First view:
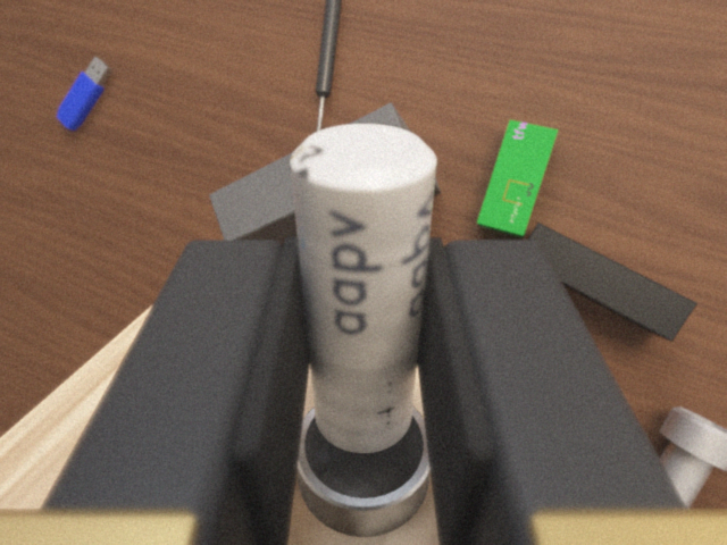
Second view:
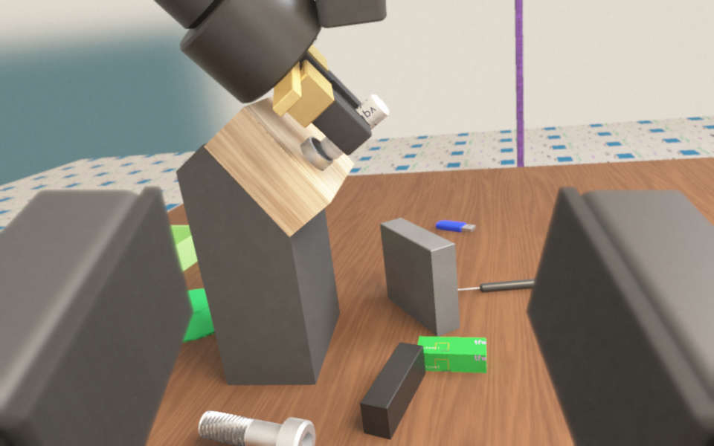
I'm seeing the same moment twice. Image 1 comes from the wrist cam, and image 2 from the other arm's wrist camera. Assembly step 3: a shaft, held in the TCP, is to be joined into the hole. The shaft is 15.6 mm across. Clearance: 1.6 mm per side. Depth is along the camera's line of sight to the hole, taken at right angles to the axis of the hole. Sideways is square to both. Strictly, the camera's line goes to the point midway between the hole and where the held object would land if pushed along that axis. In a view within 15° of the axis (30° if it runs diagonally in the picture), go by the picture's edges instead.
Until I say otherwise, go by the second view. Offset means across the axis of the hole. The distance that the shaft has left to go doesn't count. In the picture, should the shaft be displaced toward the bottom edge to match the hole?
No

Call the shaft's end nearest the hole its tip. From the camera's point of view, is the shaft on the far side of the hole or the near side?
The far side
